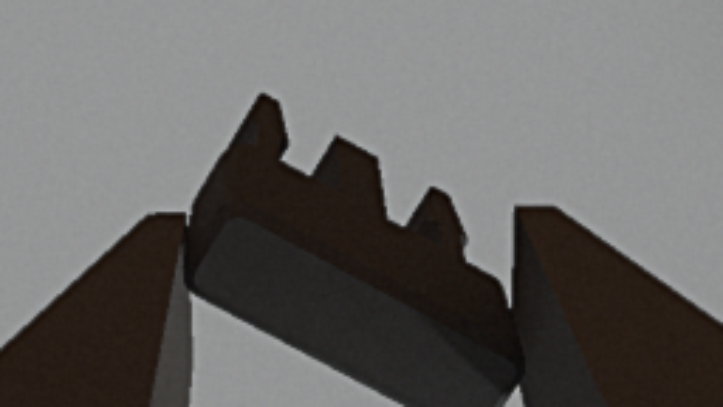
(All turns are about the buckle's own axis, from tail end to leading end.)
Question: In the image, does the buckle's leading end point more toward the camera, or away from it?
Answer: away
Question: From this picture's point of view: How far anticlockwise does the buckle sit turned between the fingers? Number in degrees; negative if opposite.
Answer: -31
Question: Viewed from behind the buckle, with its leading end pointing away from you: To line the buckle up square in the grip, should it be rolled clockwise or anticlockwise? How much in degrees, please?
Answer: 31° anticlockwise
